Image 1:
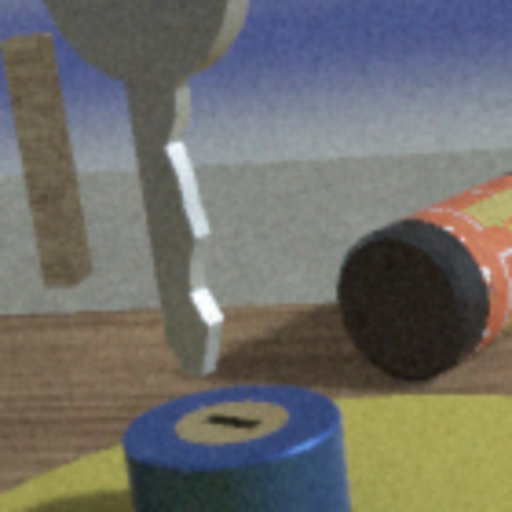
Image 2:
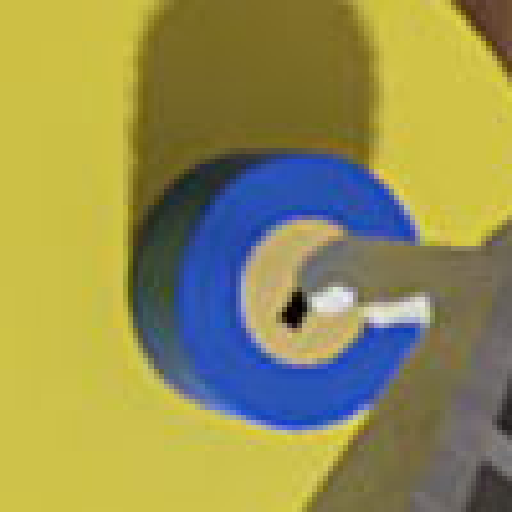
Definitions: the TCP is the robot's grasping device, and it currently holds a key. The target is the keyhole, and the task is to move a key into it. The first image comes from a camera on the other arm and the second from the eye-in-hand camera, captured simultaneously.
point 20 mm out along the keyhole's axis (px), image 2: (409, 308)
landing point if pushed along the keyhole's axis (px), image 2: (274, 268)
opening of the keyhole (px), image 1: (231, 422)

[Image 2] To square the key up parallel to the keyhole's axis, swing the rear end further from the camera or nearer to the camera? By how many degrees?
further, 1°
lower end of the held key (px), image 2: (309, 273)
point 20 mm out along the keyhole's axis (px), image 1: (207, 248)
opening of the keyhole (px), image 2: (306, 291)
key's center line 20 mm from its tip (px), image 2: (415, 287)
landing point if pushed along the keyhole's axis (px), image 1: (210, 434)
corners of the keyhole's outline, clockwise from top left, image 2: (316, 250), (336, 264), (296, 332), (276, 318)
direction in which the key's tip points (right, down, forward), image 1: [0.09, 0.91, 0.40]
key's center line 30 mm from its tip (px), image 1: (157, 89)

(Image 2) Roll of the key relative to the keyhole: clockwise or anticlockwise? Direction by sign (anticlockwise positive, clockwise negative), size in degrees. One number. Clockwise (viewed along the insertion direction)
-3
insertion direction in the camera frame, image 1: [0.08, 0.91, 0.39]
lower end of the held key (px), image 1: (201, 371)

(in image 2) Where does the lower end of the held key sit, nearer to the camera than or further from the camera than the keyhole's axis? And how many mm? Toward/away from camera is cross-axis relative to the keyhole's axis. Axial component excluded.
nearer, 3.4 mm

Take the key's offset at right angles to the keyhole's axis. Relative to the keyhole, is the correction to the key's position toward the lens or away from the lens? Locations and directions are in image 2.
Away from the lens

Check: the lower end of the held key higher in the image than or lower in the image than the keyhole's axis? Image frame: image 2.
higher
